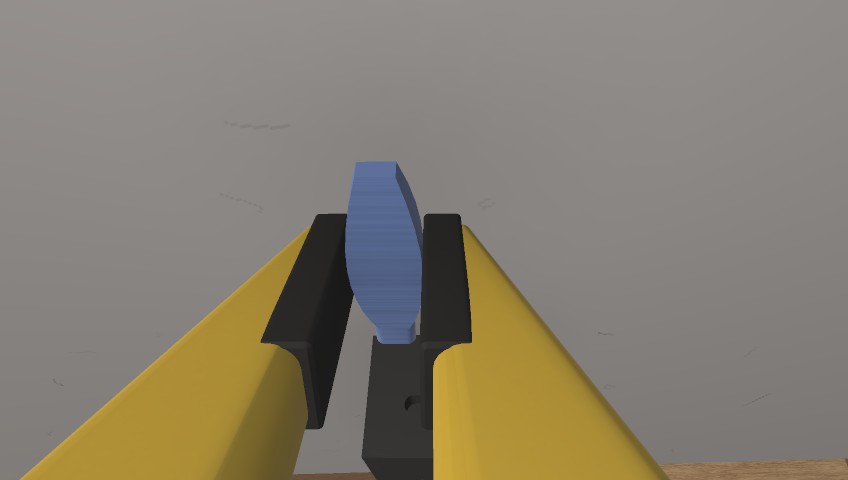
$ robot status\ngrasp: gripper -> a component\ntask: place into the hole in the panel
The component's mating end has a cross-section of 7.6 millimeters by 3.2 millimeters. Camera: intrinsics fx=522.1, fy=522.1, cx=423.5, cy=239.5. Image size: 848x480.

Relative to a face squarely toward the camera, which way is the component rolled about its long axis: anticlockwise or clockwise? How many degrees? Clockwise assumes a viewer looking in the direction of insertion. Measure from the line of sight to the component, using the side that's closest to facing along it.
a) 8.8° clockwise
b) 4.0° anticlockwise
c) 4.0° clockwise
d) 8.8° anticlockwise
a

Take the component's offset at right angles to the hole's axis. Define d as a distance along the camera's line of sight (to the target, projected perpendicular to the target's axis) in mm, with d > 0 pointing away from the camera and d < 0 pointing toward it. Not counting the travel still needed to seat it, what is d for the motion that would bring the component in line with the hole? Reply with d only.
-5

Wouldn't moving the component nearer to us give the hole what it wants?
Yes

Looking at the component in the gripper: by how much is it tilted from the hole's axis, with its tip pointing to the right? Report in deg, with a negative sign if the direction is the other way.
-3.9

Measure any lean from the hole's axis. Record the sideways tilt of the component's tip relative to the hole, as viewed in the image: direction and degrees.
Left, 3.9°

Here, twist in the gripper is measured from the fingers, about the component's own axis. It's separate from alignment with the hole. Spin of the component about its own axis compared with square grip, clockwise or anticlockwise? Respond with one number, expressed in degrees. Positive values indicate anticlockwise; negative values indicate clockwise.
0.0

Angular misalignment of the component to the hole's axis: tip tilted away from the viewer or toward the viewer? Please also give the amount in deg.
Away, 1.2°

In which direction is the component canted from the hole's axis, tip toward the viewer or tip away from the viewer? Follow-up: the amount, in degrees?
Away, 1.2°

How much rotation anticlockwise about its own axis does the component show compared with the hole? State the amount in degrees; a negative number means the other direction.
1.2
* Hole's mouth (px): x=423, y=404
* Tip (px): x=396, y=337
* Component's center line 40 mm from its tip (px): x=379, y=201
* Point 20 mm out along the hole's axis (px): x=414, y=369
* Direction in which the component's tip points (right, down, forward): [0.01, 0.60, 0.80]

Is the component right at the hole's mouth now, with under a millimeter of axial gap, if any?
No
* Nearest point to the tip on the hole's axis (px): x=411, y=355
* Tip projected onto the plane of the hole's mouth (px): x=410, y=387
